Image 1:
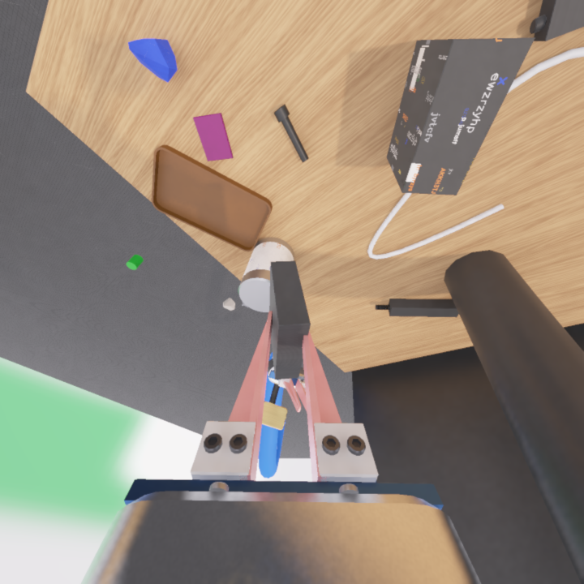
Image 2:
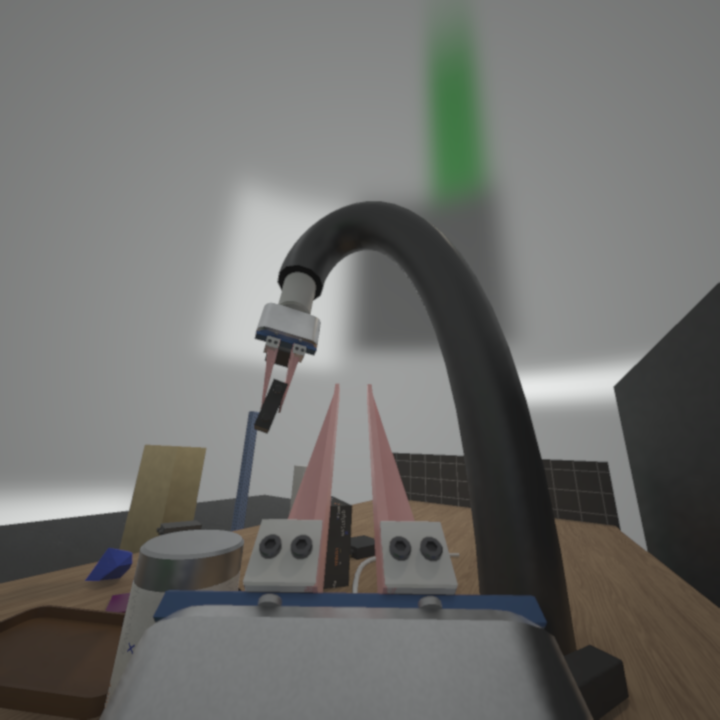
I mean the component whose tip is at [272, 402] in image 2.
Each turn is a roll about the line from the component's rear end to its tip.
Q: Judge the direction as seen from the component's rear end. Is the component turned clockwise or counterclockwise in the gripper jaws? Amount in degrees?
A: 8° counterclockwise
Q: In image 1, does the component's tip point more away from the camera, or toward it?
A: Away
